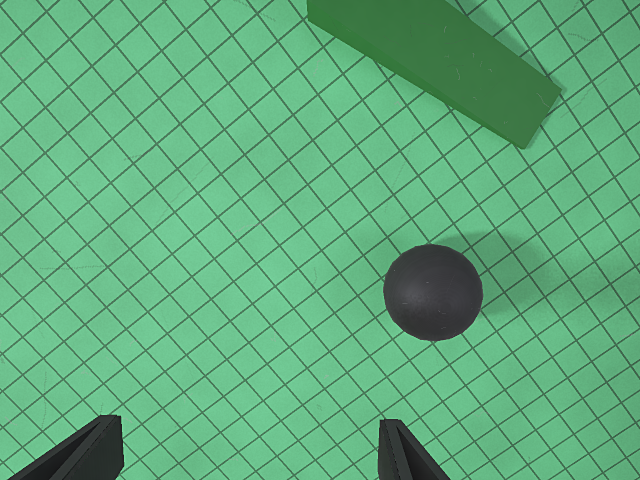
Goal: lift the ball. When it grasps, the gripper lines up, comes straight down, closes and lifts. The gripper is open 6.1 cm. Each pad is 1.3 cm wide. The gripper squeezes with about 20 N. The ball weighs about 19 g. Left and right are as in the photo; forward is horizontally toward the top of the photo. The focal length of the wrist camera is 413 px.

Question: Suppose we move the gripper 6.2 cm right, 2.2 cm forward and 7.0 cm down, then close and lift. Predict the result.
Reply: It's held firmly, and lifts cleanly.

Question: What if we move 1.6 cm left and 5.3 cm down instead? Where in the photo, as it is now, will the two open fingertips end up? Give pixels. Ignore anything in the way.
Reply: [146, 347] and [313, 349]

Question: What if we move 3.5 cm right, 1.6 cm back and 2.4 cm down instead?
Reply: [279, 435] and [479, 438]

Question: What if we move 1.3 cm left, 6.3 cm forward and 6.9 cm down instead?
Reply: [159, 171] and [321, 174]

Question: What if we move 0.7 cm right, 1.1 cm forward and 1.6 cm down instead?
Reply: [172, 364] and [394, 367]

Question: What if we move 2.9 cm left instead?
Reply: [2, 440] and [258, 444]
